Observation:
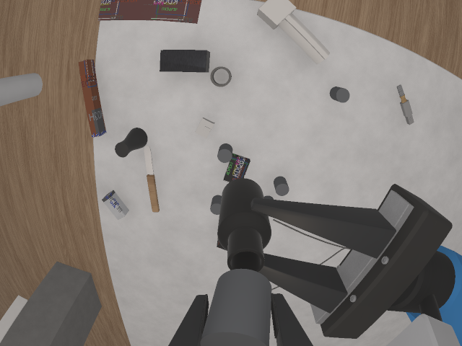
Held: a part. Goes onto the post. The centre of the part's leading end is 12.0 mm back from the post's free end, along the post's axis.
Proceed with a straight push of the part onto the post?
No. Tilt the part's back end 8° right, pivoting on its leading end. Shift the part 1 mm right and 4 mm toward the camera. Then push it straight on.

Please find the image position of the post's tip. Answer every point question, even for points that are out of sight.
(246, 263)

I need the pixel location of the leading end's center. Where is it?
(244, 288)

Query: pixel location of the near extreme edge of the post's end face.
(245, 248)

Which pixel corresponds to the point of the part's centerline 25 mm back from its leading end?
(236, 336)

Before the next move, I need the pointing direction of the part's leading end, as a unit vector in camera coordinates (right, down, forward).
[0.13, -0.35, 0.93]

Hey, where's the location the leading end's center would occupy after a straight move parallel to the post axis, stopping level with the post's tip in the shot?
(243, 269)
